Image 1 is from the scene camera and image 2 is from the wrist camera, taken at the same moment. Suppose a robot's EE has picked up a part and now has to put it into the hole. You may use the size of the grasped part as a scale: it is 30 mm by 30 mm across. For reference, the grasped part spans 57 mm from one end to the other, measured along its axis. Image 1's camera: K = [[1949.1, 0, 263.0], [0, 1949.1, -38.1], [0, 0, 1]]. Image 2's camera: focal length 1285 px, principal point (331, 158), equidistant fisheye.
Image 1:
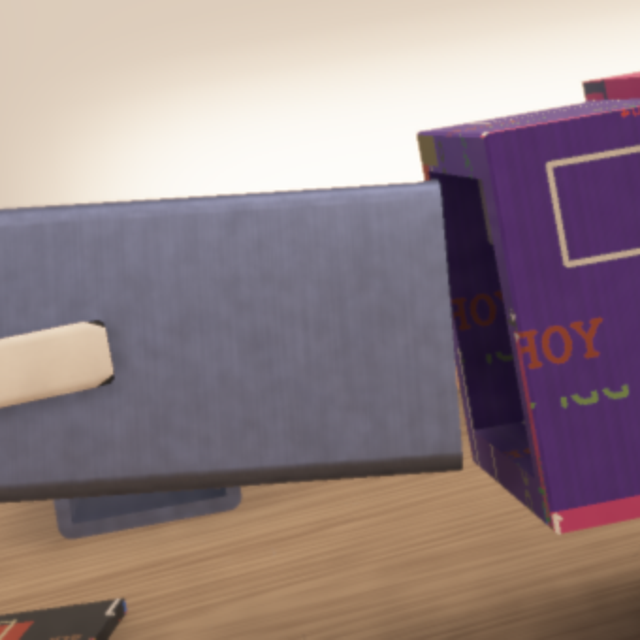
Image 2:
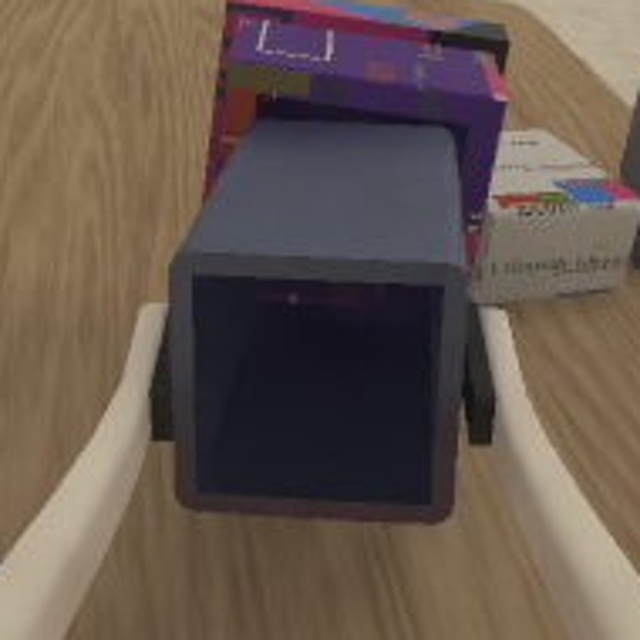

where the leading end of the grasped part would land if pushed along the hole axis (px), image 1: (478, 317)

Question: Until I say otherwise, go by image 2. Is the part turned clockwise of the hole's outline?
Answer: No.

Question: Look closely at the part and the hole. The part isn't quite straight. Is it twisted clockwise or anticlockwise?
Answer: anticlockwise

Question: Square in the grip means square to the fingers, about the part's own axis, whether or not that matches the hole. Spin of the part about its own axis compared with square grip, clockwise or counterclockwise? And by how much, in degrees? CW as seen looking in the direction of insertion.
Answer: 0°
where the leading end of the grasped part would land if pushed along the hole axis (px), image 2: (347, 210)
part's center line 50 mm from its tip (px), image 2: (320, 365)
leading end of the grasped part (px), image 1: (436, 325)
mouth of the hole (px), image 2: (347, 207)

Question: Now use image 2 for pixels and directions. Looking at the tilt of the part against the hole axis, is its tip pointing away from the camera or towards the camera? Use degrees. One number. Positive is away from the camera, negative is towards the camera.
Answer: 7

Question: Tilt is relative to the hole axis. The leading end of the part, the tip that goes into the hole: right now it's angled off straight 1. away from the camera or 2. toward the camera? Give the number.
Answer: 1
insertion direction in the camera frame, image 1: [0.98, -0.16, 0.11]
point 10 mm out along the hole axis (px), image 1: (390, 329)

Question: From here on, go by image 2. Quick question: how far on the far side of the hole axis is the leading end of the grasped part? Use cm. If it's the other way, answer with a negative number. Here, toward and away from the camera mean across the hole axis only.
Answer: 0.0
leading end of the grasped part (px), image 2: (347, 224)
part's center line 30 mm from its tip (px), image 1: (166, 343)
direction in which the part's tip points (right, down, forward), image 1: [1.00, -0.06, 0.03]
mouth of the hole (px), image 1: (477, 313)

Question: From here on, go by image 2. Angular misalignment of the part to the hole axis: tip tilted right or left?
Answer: right

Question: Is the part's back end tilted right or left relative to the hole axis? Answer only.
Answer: left
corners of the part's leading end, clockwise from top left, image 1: (412, 200), (439, 177), (464, 472), (433, 457)
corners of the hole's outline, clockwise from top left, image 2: (256, 94), (470, 125), (432, 313), (231, 285)
